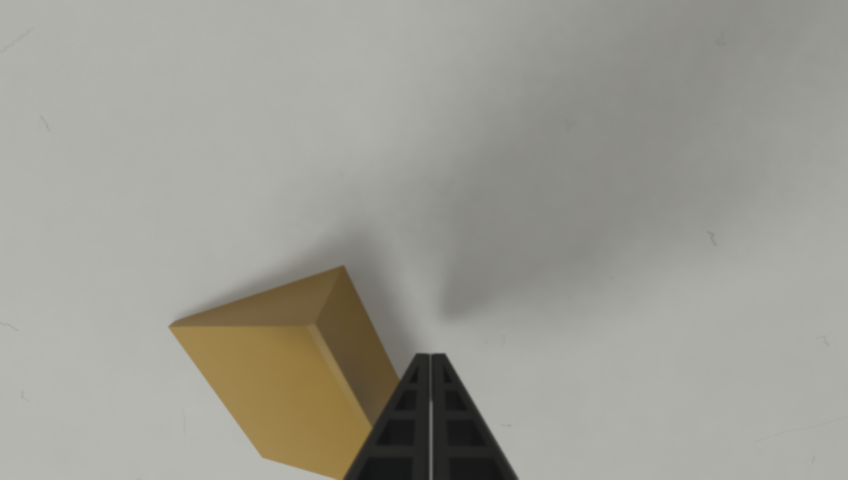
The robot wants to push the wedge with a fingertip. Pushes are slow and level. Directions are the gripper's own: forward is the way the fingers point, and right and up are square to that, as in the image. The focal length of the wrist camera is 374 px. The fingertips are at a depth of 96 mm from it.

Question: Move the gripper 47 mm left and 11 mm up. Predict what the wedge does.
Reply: It slides, and turns counterclockwise by about 40° (seen from above).
